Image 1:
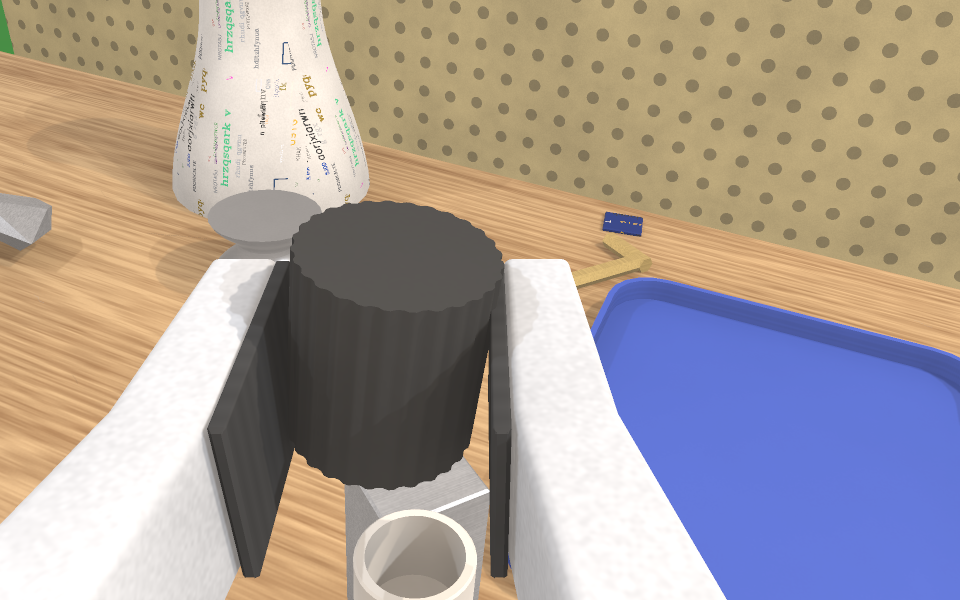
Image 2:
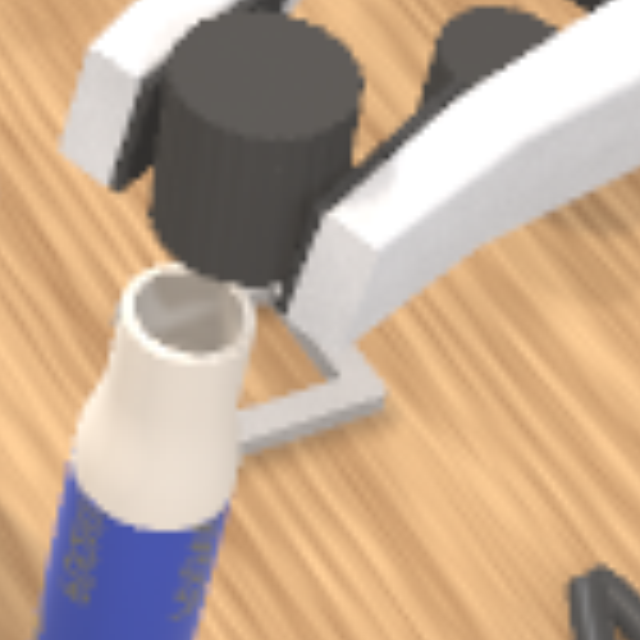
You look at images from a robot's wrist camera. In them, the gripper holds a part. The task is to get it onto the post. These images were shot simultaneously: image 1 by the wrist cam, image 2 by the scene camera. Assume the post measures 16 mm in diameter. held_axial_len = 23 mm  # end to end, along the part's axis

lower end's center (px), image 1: [380, 420]
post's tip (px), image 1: [415, 555]
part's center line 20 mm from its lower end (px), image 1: [396, 276]
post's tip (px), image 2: [189, 312]
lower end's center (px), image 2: [243, 221]
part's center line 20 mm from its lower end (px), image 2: [262, 94]
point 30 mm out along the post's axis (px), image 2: [230, 140]
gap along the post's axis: 21 mm
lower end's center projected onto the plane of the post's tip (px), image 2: [213, 341]
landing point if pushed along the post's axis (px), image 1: [379, 542]
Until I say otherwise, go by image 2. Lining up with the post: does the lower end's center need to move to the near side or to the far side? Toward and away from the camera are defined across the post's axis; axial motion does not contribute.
far side
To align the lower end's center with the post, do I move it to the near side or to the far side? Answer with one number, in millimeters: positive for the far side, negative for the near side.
4
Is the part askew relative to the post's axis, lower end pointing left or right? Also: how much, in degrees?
right, 4°
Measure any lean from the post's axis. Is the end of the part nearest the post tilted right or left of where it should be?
right
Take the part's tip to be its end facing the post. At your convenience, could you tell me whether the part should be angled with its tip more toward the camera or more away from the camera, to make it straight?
Away
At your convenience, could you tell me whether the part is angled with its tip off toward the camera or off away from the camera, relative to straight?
Toward
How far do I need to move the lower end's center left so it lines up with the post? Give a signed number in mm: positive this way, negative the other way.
4
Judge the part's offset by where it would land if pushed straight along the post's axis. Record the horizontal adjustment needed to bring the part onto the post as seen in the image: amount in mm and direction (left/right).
4 mm left
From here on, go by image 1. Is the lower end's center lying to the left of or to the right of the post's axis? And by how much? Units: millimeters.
left, 5 mm
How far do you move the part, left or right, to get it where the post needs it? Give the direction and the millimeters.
5 mm right
